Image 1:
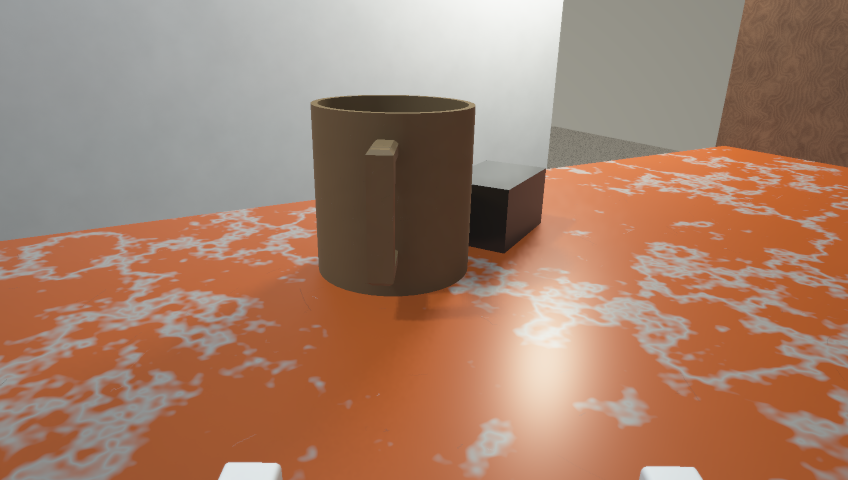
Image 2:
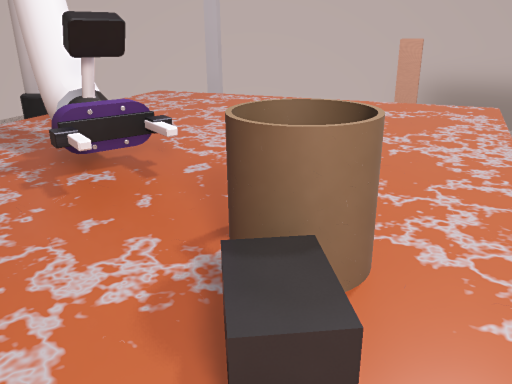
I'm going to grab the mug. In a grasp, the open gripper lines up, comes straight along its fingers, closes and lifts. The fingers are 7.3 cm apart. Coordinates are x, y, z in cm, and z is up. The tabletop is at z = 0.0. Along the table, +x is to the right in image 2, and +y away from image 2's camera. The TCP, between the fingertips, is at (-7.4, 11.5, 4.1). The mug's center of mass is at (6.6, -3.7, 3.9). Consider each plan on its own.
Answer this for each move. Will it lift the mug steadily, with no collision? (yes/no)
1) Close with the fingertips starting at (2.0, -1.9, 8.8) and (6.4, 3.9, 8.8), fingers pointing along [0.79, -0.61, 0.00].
no
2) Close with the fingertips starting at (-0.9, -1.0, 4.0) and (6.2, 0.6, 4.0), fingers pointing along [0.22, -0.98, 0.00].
yes
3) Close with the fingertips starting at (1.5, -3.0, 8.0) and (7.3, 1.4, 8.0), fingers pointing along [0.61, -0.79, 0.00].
yes
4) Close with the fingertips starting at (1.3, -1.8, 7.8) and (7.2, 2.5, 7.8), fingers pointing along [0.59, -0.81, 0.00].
yes
